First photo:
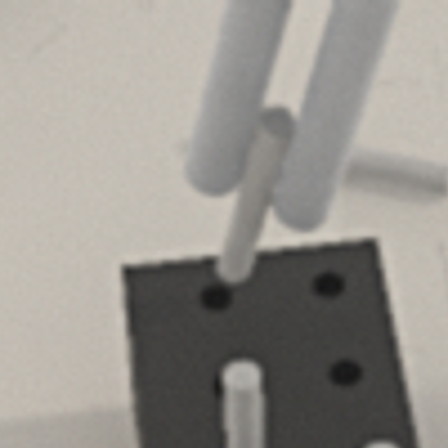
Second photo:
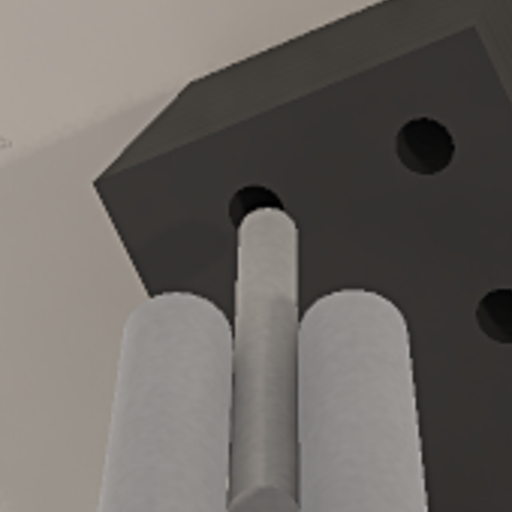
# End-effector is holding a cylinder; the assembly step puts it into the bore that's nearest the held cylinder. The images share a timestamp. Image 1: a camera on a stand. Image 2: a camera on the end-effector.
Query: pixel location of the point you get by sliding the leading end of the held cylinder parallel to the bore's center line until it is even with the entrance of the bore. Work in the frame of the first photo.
(234, 298)
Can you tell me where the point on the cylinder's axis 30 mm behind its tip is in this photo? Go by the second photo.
(264, 457)
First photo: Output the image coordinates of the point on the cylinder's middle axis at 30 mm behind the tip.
(269, 146)
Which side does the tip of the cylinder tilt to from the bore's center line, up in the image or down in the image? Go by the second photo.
Up
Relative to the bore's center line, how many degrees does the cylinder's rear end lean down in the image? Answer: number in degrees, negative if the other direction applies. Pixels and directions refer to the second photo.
7
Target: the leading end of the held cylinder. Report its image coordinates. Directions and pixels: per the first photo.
(233, 267)
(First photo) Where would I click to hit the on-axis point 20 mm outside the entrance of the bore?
(210, 195)
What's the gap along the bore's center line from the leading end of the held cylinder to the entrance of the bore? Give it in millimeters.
6.3 mm
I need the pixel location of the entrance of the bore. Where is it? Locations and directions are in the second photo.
(256, 212)
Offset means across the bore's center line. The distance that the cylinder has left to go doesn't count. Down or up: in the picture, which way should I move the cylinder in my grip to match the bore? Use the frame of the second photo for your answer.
down
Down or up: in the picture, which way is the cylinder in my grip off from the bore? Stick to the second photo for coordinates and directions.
up
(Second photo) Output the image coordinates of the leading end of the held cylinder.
(267, 233)
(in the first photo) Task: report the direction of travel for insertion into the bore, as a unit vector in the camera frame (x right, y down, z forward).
[-0.01, 0.48, 0.88]
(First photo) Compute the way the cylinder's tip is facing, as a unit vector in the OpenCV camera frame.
[-0.19, 0.30, 0.94]
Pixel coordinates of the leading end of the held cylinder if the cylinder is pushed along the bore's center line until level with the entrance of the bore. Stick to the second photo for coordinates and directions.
(286, 206)
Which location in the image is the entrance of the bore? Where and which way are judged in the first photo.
(215, 297)
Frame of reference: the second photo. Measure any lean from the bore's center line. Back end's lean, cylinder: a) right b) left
a
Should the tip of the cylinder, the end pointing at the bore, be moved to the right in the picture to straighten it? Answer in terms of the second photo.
Yes
